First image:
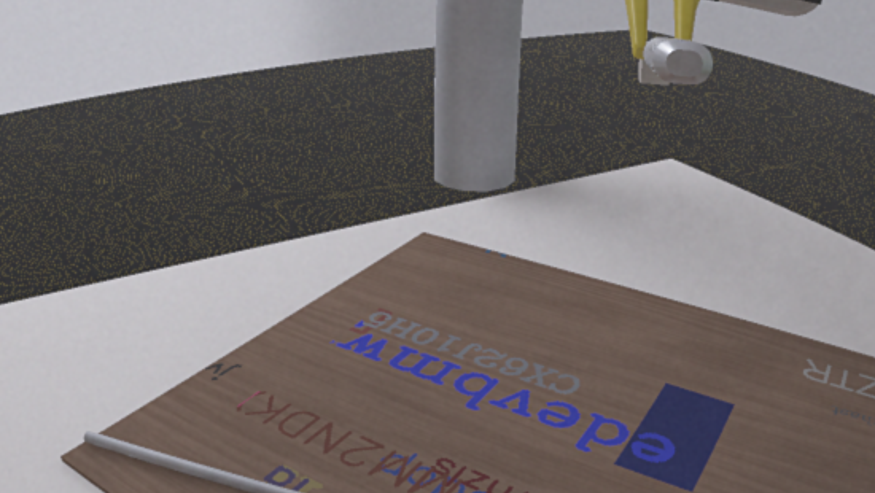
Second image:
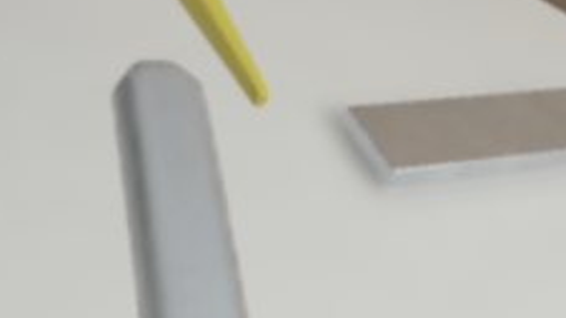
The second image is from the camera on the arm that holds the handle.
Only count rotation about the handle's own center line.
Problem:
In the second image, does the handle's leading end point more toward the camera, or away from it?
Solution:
away
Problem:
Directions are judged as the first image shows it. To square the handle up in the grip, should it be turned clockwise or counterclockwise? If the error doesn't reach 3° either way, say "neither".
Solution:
clockwise
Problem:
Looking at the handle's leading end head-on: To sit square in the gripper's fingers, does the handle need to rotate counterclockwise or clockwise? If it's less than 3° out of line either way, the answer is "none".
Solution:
clockwise
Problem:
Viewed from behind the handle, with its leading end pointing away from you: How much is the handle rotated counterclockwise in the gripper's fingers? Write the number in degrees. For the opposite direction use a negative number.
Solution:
-6
